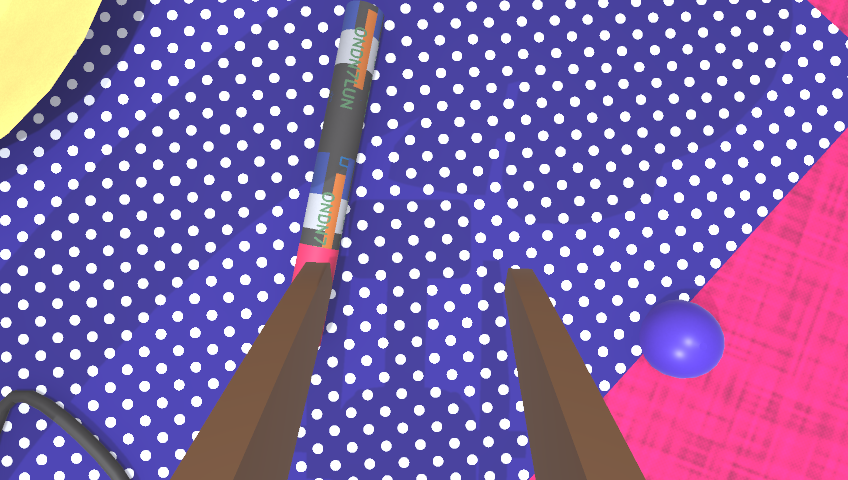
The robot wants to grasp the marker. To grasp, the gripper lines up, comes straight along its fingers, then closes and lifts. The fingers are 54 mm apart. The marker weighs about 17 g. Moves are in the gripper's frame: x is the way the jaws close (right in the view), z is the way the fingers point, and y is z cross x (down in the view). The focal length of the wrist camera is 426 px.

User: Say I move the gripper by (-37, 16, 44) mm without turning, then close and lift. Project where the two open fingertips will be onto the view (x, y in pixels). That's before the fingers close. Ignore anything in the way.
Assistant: (264, 234) and (395, 238)

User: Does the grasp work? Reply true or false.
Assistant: true

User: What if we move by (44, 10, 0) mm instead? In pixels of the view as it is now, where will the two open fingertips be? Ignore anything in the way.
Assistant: (469, 301) and (636, 306)

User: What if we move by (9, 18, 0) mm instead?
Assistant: (363, 316) and (526, 321)

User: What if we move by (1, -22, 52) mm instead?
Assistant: (354, 143) and (495, 148)
